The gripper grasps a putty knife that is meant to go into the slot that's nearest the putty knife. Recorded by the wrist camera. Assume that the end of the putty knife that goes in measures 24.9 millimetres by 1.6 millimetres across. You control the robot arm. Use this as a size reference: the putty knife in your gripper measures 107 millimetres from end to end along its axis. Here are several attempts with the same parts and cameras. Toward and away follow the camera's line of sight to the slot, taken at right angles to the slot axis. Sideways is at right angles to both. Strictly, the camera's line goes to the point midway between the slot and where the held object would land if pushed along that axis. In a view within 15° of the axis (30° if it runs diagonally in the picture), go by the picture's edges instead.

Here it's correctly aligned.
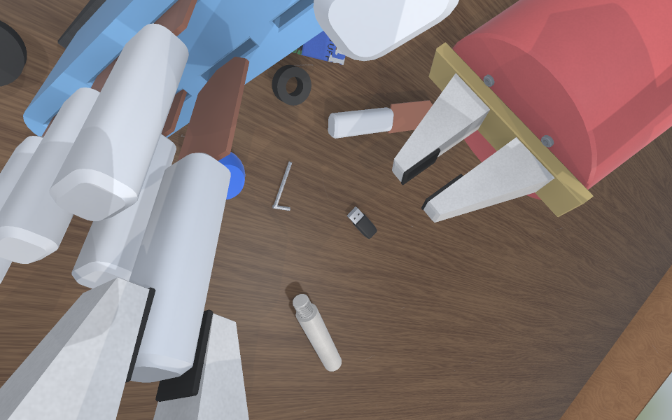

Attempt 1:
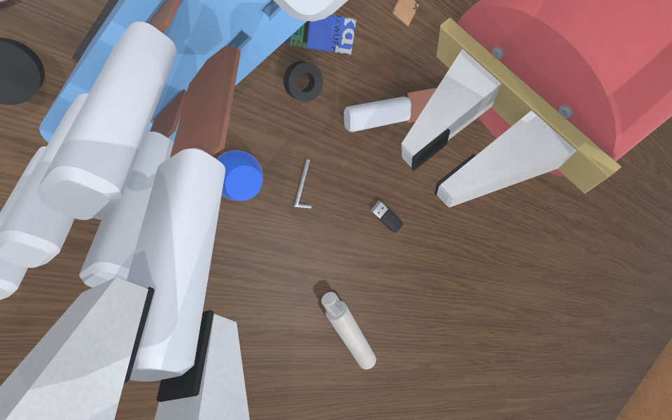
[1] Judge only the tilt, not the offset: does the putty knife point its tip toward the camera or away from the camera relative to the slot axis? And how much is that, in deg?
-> 2° toward
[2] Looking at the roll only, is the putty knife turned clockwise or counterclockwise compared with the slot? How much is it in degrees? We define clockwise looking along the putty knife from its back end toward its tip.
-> 6° clockwise
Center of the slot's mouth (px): (222, 57)
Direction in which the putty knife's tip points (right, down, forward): [-0.02, -0.84, 0.53]

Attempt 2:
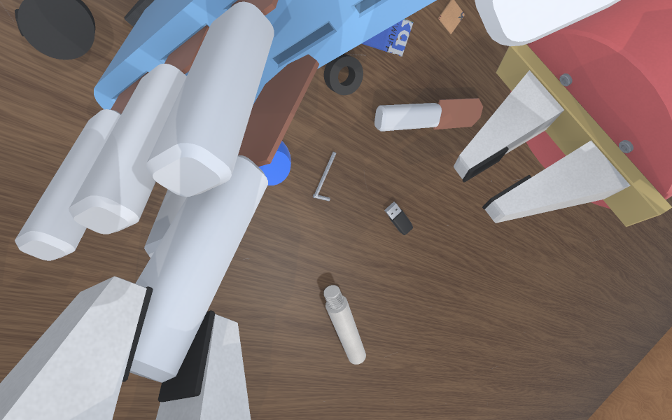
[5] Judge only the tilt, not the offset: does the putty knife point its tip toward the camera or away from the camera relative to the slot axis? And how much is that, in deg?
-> 5° toward
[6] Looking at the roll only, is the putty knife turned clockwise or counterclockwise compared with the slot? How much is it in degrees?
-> 0°
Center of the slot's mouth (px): (301, 46)
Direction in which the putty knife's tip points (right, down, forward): [0.29, -0.81, 0.50]

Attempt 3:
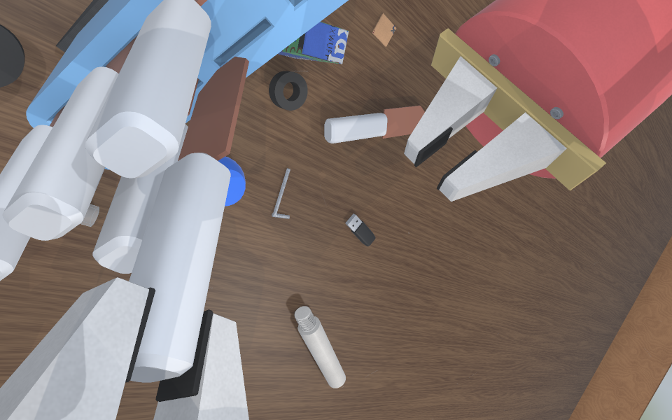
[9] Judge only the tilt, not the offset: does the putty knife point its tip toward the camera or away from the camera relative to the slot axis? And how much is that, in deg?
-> 5° toward
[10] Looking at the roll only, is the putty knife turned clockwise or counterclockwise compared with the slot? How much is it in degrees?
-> 1° counterclockwise
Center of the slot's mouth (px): (241, 44)
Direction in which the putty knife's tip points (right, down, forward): [0.00, -0.82, 0.57]

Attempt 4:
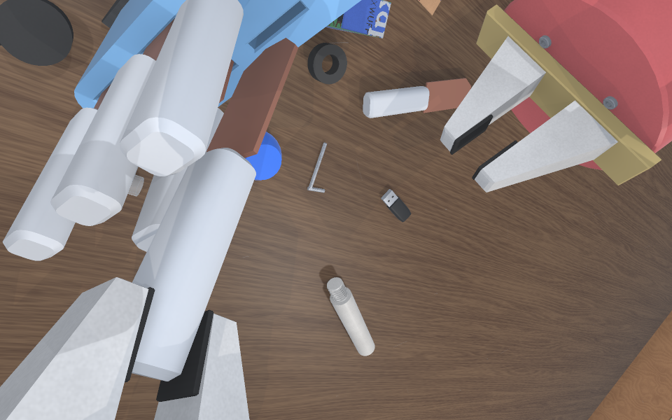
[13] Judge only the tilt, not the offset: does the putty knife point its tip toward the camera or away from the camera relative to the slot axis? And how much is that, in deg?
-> 8° toward
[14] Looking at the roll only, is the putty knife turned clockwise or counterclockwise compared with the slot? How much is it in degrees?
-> 3° clockwise
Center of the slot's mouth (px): (275, 27)
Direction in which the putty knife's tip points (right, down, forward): [0.21, -0.86, 0.47]

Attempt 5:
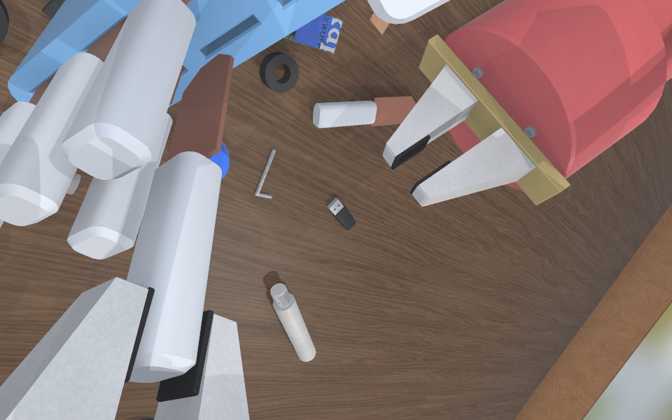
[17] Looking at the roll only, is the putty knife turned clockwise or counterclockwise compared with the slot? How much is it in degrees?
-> 4° counterclockwise
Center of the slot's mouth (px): (227, 37)
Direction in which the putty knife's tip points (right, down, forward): [-0.05, -0.82, 0.56]

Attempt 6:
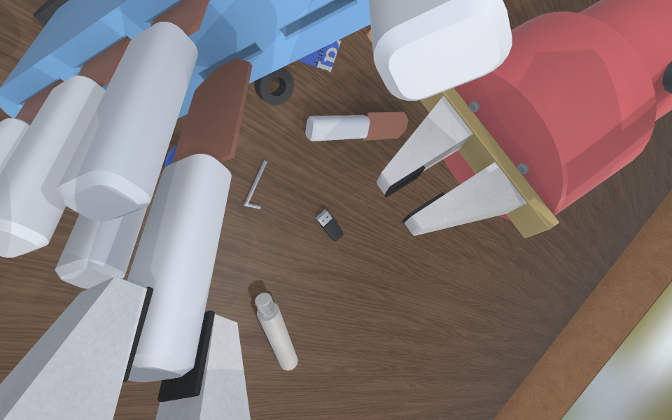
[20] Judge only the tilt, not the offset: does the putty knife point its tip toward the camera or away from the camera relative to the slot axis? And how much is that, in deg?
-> 0°
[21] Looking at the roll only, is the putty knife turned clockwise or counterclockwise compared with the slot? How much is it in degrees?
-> 0°
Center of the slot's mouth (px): (227, 63)
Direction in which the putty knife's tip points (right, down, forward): [0.00, -0.82, 0.57]

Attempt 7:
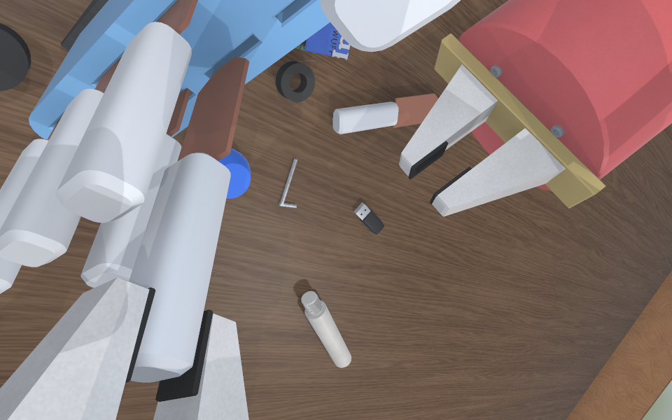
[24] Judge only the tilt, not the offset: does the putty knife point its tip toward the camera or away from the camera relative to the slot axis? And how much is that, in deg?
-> 0°
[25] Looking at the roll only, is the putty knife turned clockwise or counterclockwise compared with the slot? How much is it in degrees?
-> 1° clockwise
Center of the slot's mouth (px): (230, 59)
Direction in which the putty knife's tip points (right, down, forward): [0.00, -0.82, 0.57]
